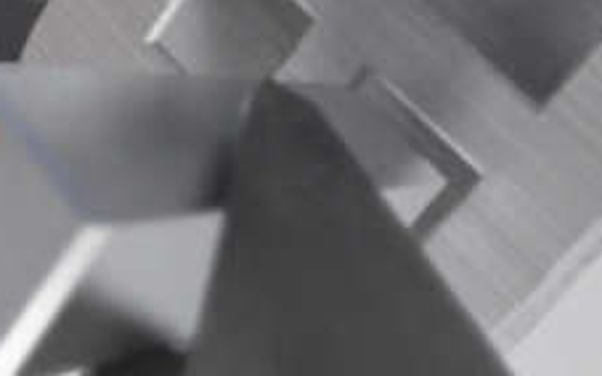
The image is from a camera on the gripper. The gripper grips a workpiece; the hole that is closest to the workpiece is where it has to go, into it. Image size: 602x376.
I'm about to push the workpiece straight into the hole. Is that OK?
Yes. It's lined up and straight, so guide it straight in.
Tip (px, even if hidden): (356, 183)
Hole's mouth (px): (372, 177)
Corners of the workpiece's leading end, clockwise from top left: (351, 96), (439, 181), (361, 271), (281, 185)
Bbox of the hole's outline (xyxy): [280, 69, 478, 286]
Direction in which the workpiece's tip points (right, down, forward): [0.58, 0.02, 0.82]
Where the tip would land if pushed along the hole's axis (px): (377, 180)
